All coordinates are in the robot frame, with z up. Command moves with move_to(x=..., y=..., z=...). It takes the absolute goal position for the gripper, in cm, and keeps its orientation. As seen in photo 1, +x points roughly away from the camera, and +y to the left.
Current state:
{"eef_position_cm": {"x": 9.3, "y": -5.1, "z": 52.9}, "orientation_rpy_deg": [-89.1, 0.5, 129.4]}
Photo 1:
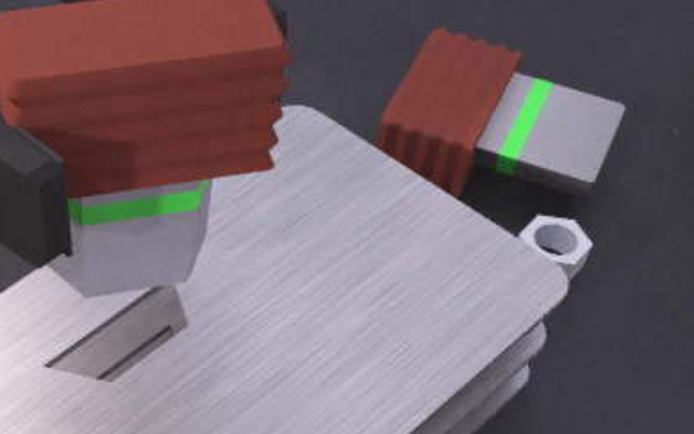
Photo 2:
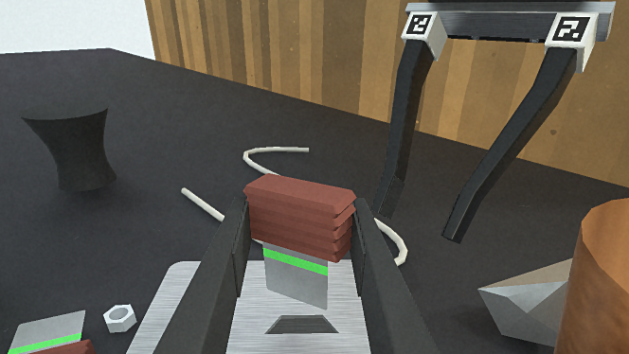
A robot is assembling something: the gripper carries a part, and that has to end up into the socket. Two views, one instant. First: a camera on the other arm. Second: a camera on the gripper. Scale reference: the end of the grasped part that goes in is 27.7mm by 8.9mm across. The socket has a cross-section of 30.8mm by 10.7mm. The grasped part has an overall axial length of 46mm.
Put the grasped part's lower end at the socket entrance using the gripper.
move_to(x=9.3, y=-5.1, z=51.2)
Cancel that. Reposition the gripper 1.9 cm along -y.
move_to(x=9.3, y=-7.0, z=52.9)
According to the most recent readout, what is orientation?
[-89.1, 0.5, 129.4]
